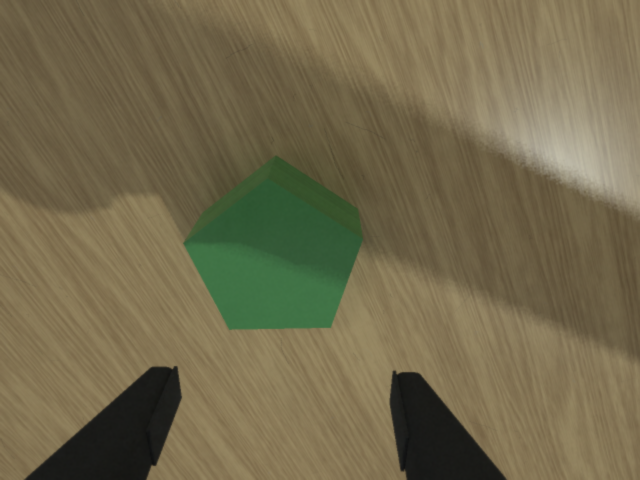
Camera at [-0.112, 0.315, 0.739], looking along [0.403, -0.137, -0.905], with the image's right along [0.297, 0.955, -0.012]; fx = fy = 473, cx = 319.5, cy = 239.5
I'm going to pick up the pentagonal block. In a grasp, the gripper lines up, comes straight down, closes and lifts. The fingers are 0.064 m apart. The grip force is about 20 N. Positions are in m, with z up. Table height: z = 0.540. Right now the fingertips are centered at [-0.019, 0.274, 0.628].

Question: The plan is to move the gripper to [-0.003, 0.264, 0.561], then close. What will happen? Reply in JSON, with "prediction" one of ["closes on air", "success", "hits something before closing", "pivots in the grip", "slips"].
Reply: {"prediction": "success"}

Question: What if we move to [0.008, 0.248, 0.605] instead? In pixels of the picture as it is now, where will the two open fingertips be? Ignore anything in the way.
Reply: [164, 408] and [334, 412]

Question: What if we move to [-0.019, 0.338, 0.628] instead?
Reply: [386, 331] and [611, 336]

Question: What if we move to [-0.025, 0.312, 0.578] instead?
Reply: [301, 258] and [469, 261]

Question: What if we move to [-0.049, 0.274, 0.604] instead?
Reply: [161, 261] and [359, 265]

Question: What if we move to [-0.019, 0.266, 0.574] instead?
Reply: [199, 295] and [356, 298]

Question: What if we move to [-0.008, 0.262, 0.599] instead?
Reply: [184, 357] and [356, 361]

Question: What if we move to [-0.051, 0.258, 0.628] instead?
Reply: [80, 310] and [307, 315]
